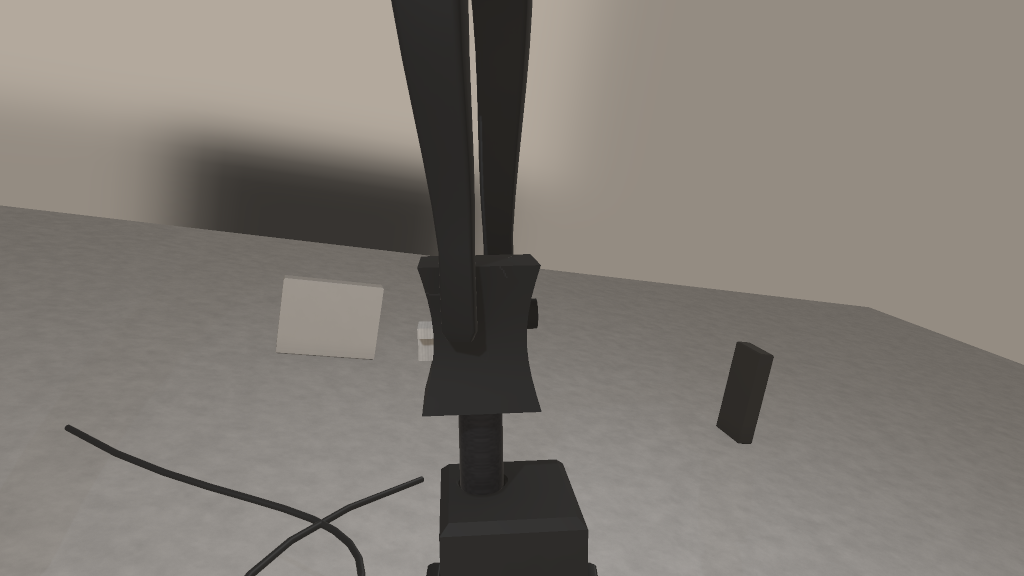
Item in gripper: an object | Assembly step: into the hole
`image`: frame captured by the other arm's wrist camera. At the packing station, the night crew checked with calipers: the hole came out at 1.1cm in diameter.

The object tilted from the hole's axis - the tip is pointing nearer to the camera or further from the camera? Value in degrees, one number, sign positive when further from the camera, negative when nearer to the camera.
0

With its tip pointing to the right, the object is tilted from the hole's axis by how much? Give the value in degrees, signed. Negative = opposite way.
0

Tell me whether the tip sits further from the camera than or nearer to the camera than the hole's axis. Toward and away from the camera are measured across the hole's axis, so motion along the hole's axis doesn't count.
nearer

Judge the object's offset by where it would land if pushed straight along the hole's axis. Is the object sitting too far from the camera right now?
No

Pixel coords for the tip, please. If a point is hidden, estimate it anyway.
[481, 486]

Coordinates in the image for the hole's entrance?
[482, 480]

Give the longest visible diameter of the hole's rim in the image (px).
48 px

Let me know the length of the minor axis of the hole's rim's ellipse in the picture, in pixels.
20 px

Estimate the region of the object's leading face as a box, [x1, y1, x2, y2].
[461, 477, 502, 495]

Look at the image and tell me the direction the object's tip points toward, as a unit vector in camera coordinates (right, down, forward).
[0.01, 0.99, 0.16]

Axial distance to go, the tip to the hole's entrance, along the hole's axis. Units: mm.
1 mm

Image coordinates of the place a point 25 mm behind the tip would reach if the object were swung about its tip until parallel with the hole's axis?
[479, 377]

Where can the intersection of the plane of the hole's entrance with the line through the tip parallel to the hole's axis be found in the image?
[482, 489]
